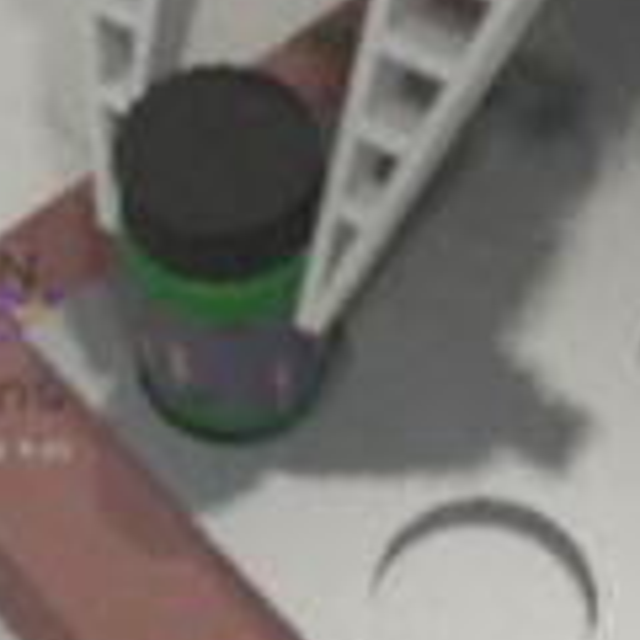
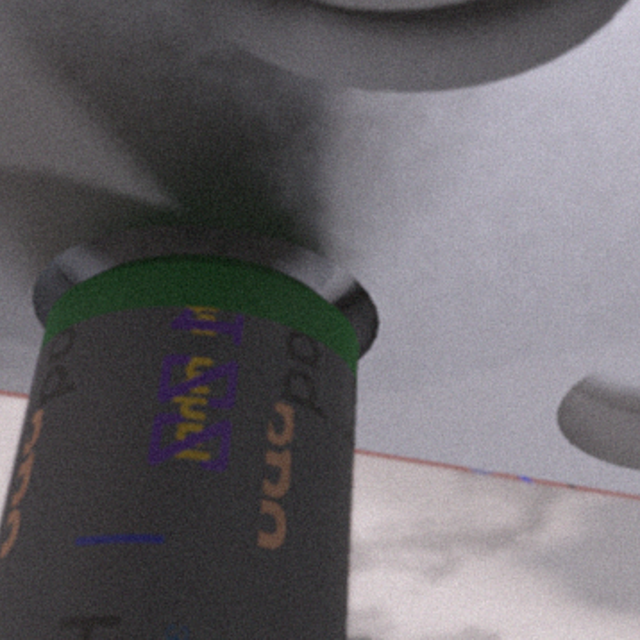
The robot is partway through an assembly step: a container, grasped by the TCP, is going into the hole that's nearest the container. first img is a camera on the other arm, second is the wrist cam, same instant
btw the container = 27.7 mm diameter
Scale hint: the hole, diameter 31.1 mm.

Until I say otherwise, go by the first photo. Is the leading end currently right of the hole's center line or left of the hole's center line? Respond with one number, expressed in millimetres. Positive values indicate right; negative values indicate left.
-0.3
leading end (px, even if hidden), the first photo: (240, 353)
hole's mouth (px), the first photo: (242, 352)
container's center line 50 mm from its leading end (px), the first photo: (218, 155)
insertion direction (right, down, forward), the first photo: [-0.03, 0.53, 0.85]
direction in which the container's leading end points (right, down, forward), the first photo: [-0.03, 0.53, 0.85]
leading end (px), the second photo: (206, 323)
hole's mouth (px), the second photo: (207, 319)
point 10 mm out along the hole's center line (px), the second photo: (193, 426)
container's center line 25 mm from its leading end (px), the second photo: (166, 620)
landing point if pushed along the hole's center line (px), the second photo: (207, 321)
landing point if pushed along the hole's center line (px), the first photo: (240, 353)
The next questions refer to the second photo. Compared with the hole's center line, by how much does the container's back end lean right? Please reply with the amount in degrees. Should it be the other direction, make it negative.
0
